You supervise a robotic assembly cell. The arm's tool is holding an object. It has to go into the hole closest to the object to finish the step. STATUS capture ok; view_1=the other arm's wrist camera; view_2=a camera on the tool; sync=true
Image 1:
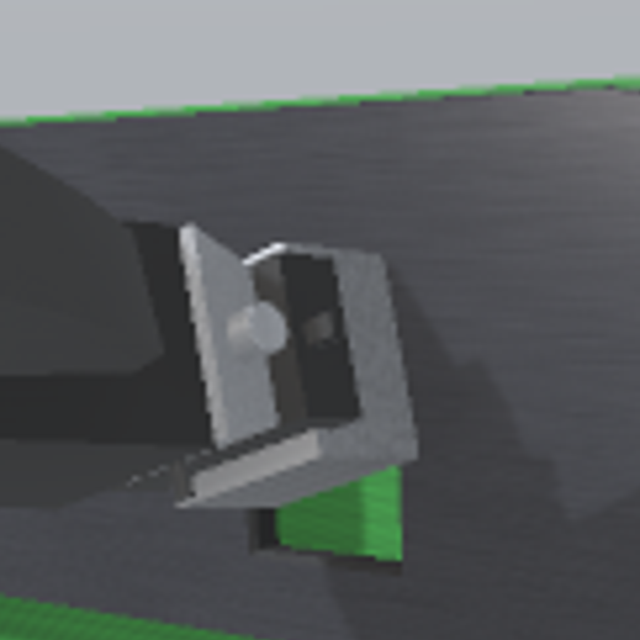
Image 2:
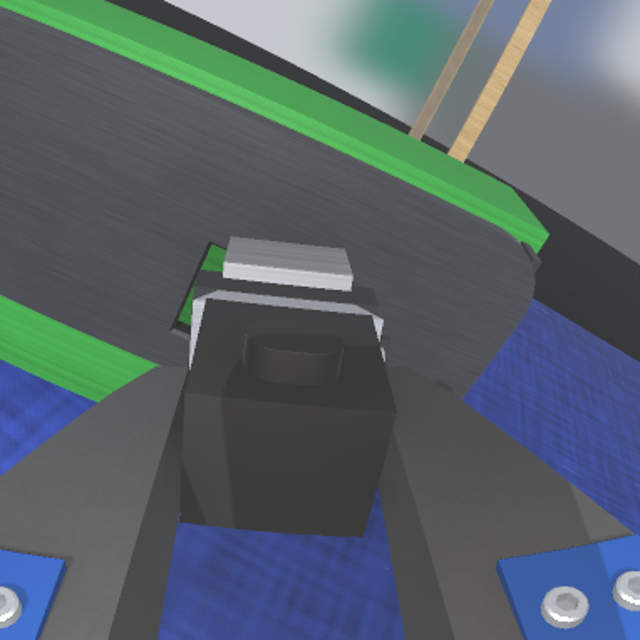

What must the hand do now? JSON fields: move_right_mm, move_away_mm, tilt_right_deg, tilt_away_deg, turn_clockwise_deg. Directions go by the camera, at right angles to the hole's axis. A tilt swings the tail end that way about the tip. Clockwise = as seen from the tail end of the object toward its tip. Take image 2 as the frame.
{"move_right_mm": -9.2, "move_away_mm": 8.4, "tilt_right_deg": -1, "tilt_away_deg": 8, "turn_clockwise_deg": 18}
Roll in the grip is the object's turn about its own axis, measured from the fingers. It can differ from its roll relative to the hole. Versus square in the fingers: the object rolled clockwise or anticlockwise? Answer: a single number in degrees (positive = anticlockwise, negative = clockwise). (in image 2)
-7
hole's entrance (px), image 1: (317, 460)
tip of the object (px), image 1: (333, 385)
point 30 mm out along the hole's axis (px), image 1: (150, 489)
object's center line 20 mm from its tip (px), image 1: (220, 378)
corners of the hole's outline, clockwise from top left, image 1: (241, 355), (388, 361), (397, 569), (253, 550)
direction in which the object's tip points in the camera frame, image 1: [0.63, -0.05, 0.78]
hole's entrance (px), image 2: (242, 311)
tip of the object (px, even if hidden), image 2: (281, 293)
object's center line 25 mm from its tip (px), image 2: (281, 341)
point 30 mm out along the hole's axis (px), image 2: (228, 386)
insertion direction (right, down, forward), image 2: [0.04, -0.40, 0.92]
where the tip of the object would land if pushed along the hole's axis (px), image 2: (281, 287)
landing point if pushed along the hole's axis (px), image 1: (346, 383)
